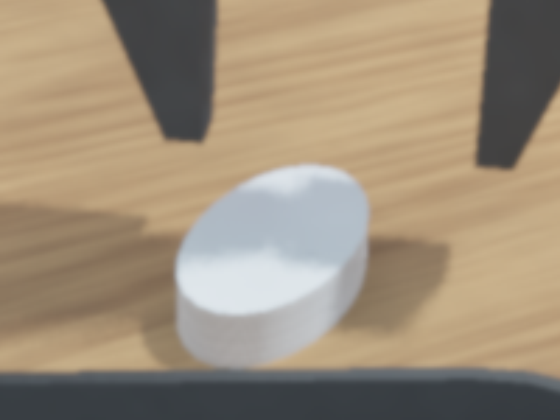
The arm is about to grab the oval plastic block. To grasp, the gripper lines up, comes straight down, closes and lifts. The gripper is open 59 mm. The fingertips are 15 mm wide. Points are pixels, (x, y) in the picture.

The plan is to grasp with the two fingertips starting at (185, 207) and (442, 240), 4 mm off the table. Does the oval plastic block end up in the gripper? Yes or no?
Yes
